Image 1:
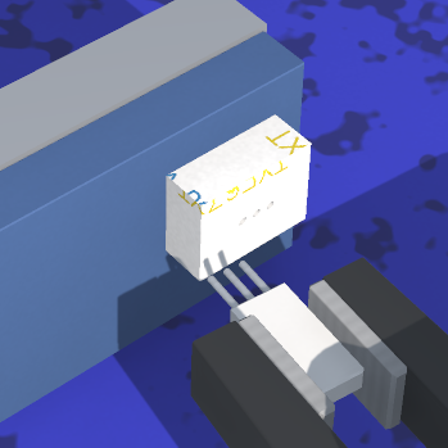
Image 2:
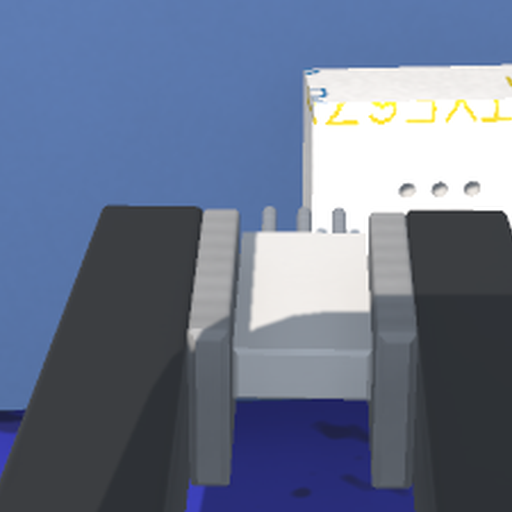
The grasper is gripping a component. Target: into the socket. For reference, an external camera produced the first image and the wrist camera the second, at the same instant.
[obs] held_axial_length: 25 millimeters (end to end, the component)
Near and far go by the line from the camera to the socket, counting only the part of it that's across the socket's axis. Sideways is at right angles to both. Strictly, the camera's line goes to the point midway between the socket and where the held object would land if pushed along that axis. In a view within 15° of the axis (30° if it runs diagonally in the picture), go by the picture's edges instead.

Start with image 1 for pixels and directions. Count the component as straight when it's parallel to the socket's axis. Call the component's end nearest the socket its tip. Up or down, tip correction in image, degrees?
Down 5°

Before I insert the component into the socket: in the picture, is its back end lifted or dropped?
Dropped

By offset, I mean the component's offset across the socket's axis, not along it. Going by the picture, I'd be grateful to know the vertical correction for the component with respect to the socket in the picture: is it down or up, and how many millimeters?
Up, 8.6 mm

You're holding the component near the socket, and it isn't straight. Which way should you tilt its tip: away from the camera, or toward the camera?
toward

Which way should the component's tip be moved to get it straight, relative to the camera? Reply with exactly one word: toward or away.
toward

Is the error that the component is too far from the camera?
No

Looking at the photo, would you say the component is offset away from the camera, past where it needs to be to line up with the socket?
No
